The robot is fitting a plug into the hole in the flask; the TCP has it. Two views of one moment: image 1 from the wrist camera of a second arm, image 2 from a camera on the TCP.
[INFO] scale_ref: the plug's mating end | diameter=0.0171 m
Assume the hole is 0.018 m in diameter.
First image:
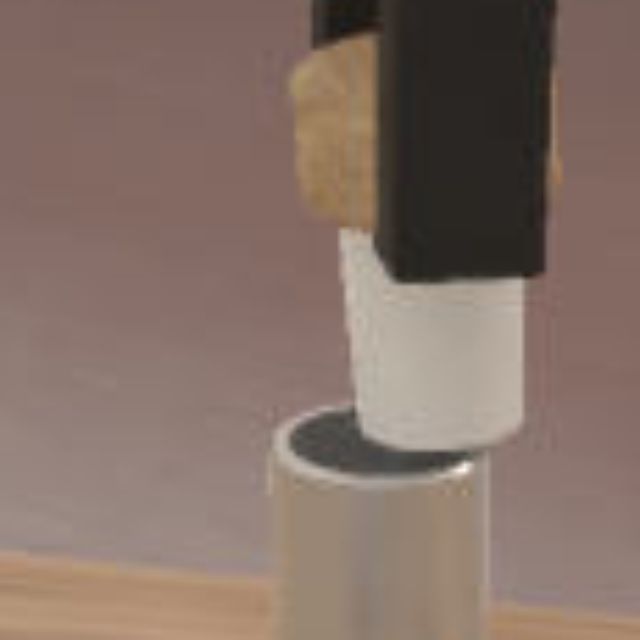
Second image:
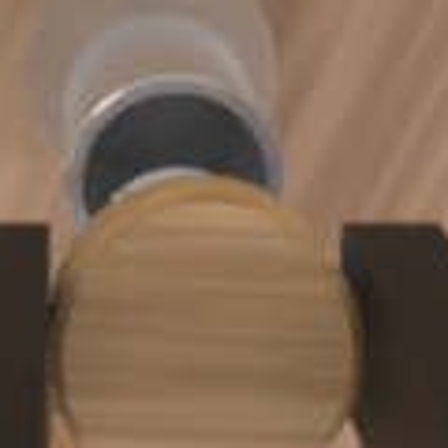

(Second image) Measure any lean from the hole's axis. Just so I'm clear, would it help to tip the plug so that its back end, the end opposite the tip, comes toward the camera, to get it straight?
No
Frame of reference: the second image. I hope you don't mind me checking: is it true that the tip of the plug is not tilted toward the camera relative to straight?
Yes
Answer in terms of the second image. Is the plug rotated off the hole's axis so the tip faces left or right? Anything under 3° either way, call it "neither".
neither
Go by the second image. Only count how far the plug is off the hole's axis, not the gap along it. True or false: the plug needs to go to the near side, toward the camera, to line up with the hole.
True
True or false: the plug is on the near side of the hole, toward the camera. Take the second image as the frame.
False
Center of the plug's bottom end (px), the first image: (441, 418)
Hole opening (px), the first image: (380, 439)
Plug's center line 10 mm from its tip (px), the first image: (436, 320)
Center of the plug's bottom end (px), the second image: (177, 249)
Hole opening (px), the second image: (175, 184)
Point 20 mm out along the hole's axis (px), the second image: (189, 245)
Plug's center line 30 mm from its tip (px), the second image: (202, 342)
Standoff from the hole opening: 1.6 mm
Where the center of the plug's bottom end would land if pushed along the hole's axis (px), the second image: (176, 244)
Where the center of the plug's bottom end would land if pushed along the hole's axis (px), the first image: (441, 434)
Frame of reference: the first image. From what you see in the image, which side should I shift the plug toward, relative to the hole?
The left
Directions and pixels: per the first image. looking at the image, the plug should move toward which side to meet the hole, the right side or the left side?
the left side
